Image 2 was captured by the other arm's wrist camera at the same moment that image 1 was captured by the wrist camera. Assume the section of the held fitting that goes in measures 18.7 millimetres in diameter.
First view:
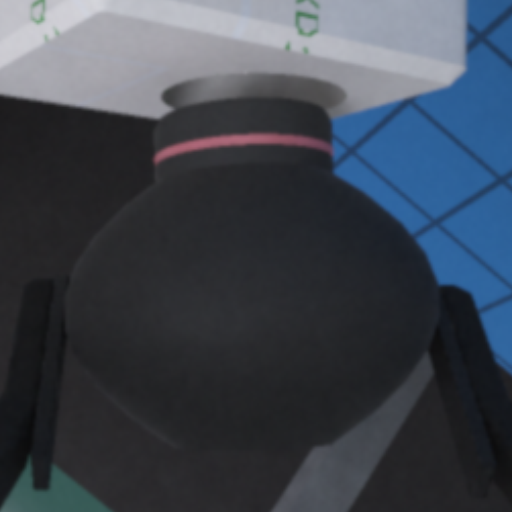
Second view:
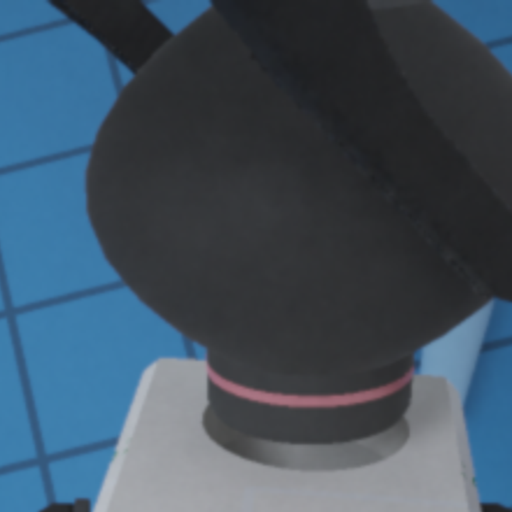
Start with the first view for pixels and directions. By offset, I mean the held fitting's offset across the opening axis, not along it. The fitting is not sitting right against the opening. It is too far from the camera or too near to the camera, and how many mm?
Too near to the camera, by 0.7 mm.
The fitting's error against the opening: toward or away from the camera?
Toward
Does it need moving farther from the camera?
Yes.
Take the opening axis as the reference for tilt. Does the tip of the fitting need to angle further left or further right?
Further right
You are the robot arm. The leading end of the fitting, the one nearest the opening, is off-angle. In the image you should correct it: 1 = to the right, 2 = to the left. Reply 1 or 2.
1
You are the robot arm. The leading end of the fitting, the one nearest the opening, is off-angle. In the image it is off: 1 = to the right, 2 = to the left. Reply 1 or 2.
2
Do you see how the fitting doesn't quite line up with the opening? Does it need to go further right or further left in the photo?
It needs to go further right.
